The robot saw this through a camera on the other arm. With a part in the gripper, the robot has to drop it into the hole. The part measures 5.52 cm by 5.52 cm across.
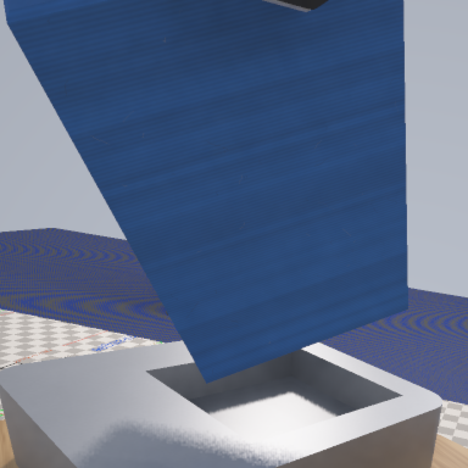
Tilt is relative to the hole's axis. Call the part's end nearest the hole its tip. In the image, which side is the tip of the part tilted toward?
Right
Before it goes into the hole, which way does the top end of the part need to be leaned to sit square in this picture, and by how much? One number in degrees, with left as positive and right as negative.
-14°
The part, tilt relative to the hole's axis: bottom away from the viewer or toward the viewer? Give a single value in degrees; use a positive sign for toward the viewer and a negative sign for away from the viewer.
-30
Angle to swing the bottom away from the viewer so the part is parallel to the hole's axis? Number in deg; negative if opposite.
-30
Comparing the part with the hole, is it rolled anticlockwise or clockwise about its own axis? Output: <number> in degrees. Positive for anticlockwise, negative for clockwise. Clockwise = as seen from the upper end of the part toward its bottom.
-21
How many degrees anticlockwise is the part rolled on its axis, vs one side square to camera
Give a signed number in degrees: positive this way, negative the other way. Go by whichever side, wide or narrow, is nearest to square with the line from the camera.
7
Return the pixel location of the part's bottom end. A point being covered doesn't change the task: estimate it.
(278, 281)
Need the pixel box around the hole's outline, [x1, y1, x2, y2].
[144, 344, 403, 443]
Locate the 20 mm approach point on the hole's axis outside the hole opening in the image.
(277, 320)
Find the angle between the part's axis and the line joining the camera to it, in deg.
50
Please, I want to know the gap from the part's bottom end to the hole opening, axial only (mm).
31.1
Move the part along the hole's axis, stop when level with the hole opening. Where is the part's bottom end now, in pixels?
(276, 383)
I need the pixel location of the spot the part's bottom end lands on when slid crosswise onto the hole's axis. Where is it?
(278, 281)
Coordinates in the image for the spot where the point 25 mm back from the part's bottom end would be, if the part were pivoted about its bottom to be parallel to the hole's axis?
(280, 183)
